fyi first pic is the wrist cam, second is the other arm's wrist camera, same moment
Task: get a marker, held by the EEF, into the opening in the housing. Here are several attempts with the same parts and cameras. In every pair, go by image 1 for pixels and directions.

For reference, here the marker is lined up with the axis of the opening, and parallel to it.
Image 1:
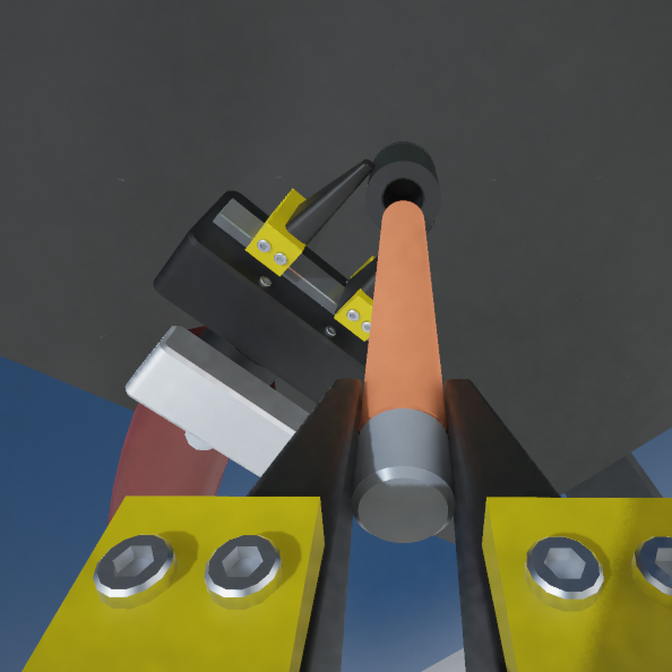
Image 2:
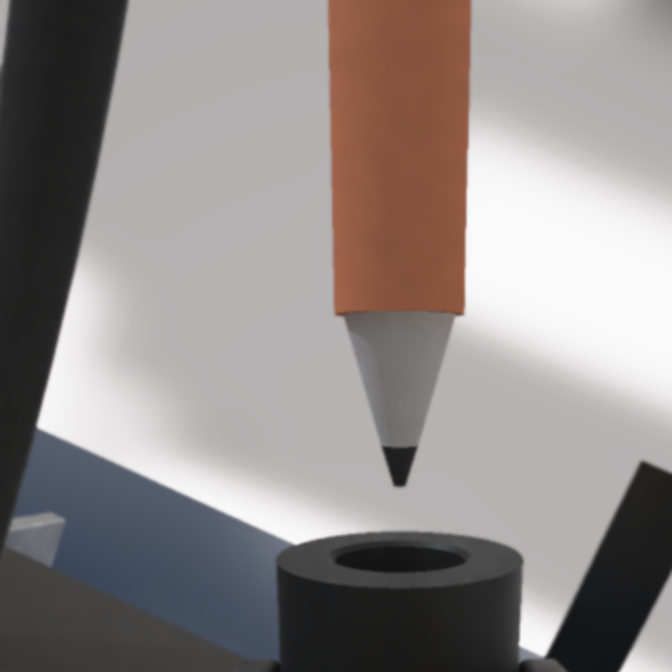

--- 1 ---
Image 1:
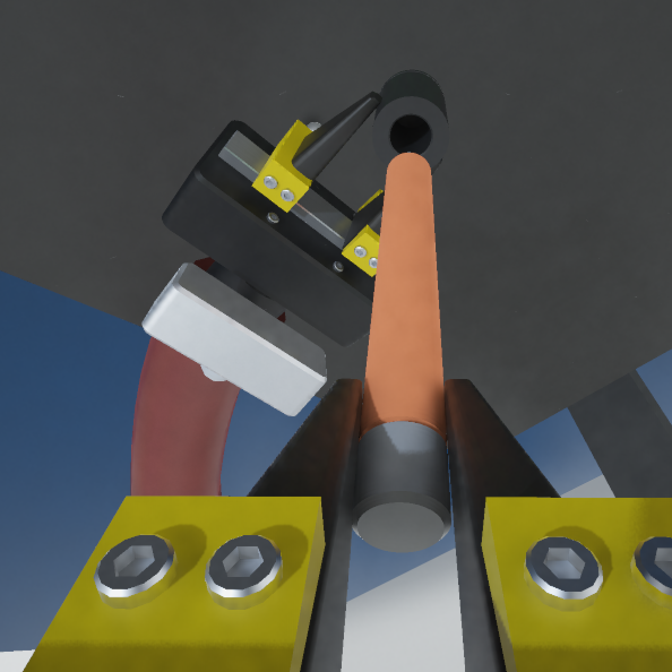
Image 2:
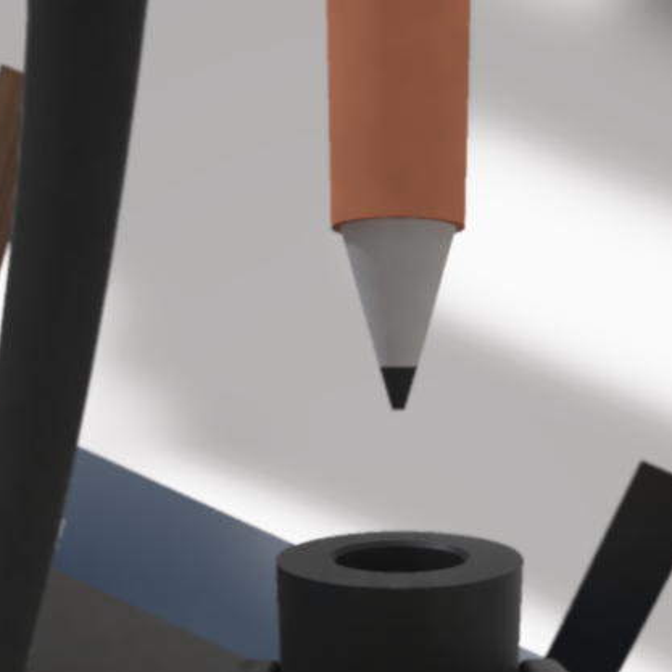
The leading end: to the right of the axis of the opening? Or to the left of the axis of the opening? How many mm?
0 mm
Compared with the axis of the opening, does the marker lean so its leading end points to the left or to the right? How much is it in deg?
0°
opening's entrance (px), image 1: (410, 137)
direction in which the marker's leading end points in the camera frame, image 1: [0.03, -0.61, 0.79]
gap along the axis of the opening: 16 mm

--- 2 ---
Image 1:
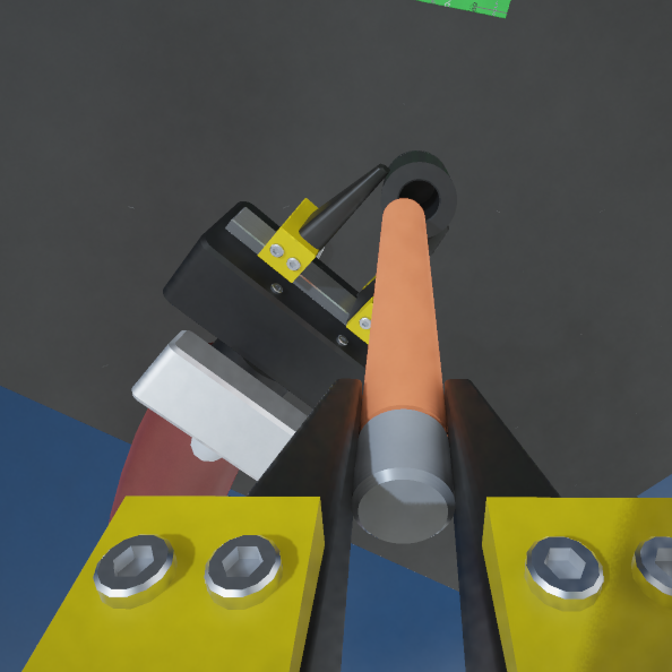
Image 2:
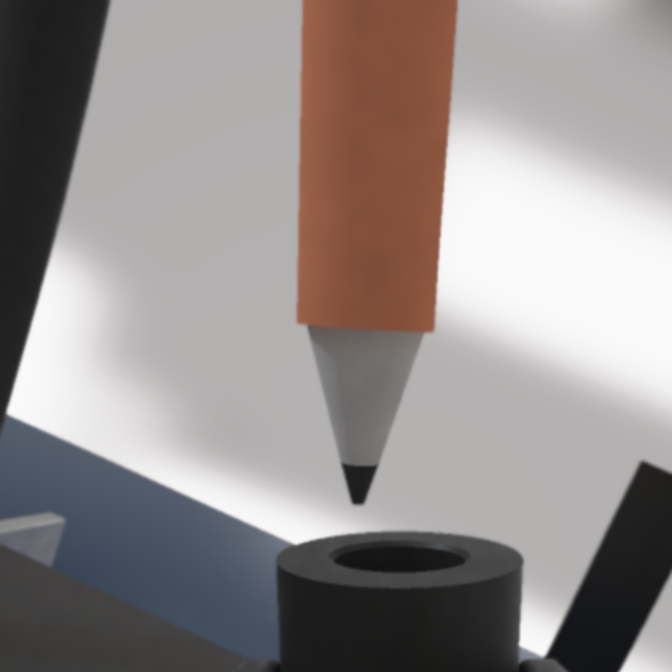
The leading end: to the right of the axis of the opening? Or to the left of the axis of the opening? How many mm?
left, 5 mm
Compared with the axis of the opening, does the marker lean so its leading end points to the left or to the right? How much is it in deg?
0°
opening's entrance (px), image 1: (418, 201)
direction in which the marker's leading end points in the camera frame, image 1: [0.01, -0.49, 0.87]
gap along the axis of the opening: 6 mm

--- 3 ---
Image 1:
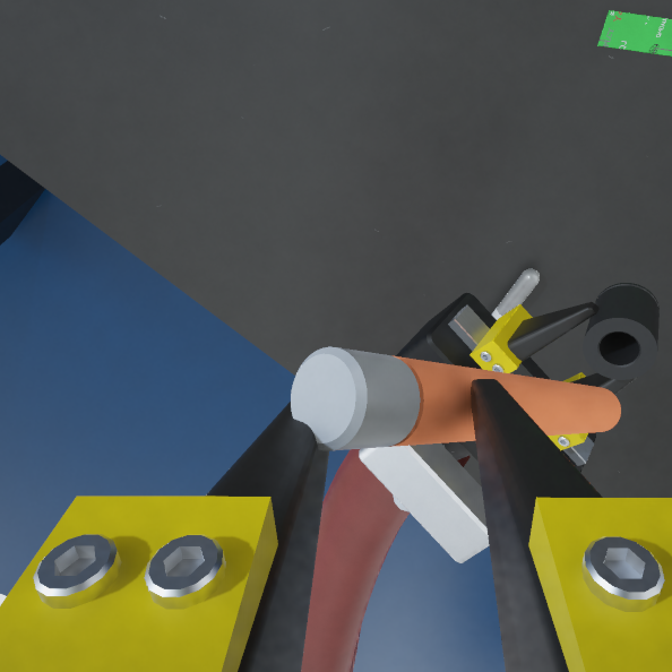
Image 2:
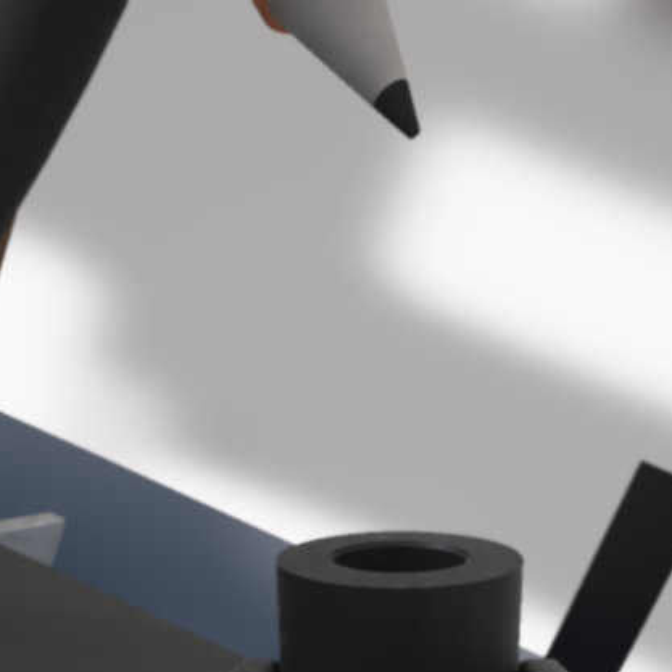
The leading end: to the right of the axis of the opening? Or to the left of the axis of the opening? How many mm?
right, 2 mm
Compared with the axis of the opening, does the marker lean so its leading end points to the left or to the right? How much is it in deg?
right, 15°
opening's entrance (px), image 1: (619, 349)
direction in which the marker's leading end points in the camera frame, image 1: [0.59, 0.13, 0.80]
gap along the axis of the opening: 42 mm

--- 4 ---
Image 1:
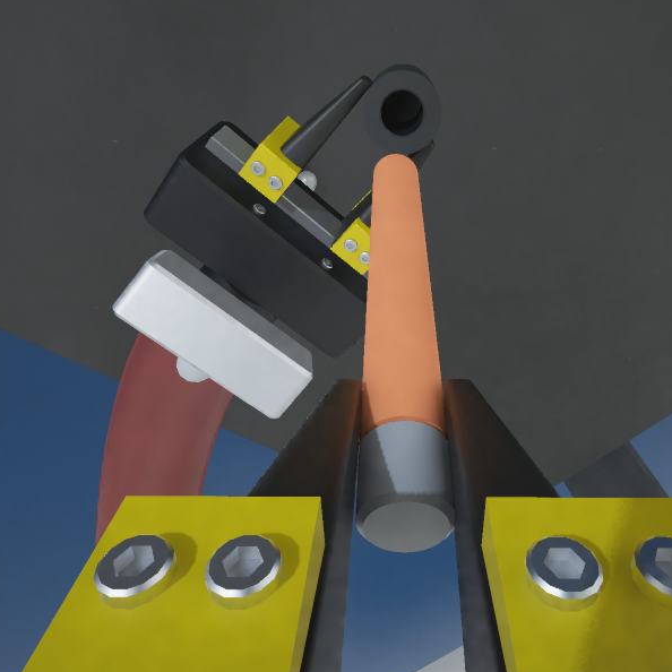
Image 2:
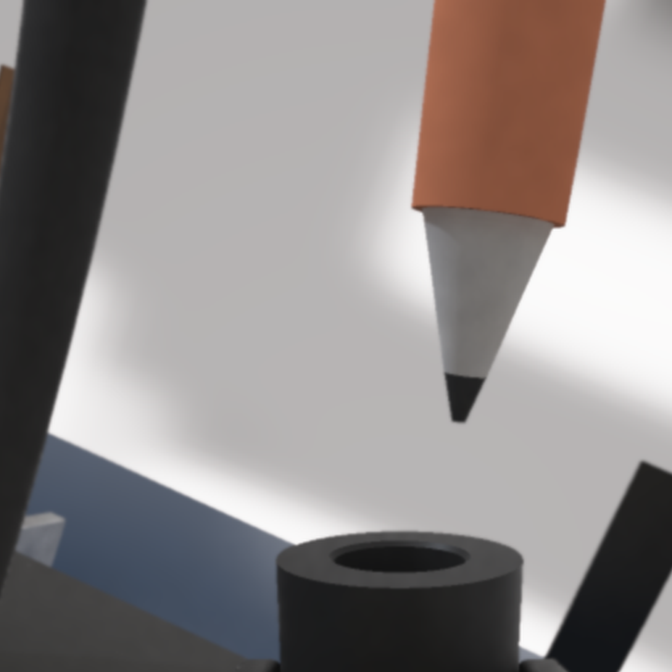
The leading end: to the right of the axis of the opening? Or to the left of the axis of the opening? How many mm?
left, 2 mm
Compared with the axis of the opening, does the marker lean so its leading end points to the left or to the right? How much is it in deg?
left, 1°
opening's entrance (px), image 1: (402, 113)
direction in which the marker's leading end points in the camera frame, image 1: [-0.01, -0.61, 0.80]
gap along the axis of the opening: 15 mm

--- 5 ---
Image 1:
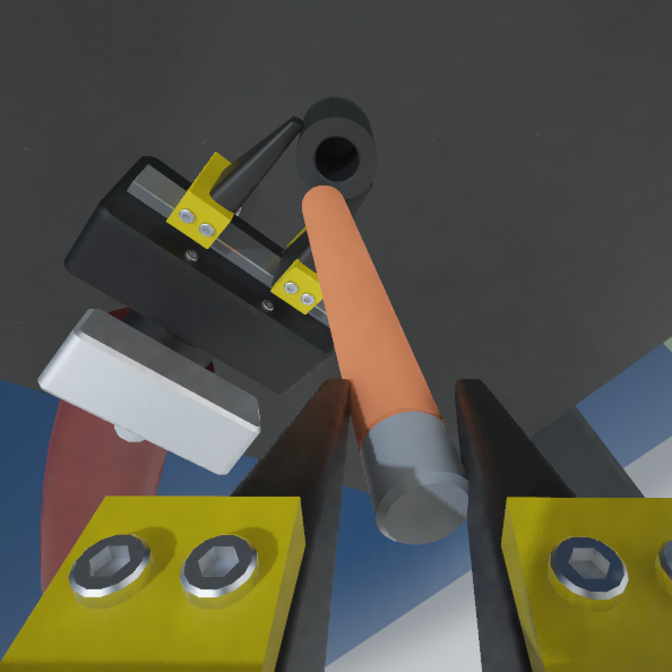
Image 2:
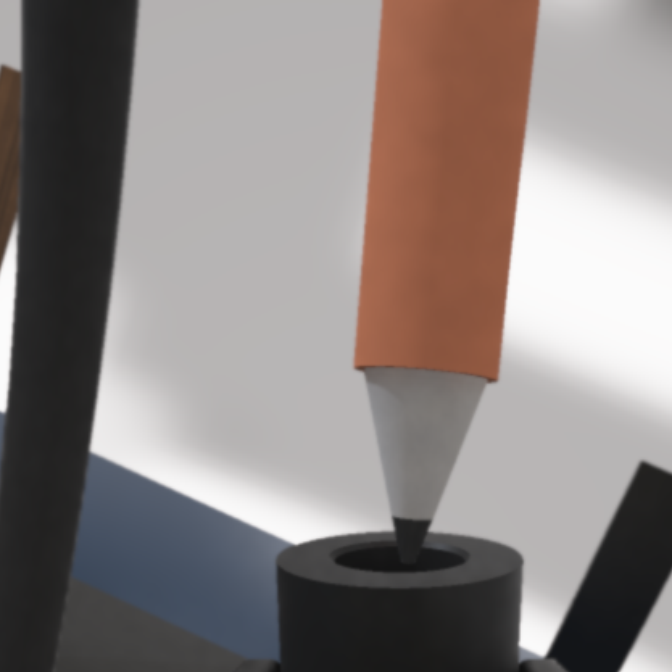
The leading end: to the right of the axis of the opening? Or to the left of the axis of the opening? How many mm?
left, 6 mm
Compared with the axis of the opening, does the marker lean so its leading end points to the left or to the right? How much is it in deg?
left, 7°
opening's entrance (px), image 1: (337, 160)
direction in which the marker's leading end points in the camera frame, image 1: [-0.22, -0.52, 0.83]
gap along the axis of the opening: 2 mm
